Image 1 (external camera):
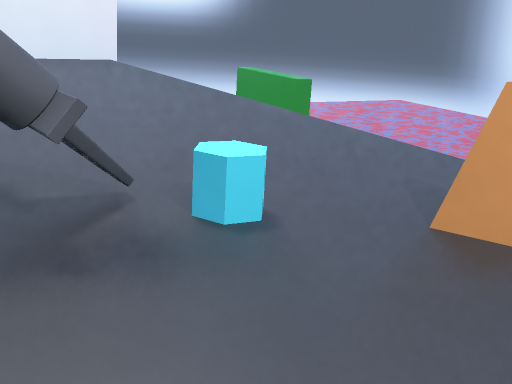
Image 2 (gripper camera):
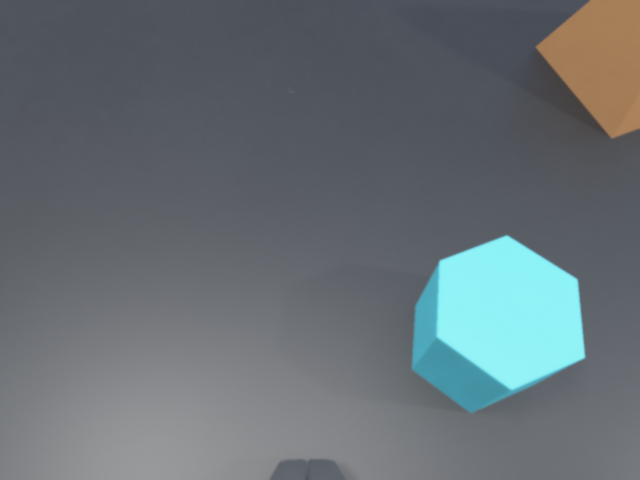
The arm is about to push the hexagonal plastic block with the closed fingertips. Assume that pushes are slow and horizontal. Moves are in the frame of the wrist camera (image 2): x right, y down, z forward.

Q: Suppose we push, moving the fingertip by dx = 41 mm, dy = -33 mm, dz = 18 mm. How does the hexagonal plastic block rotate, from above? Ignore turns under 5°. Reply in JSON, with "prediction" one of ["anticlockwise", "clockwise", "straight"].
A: {"prediction": "clockwise"}
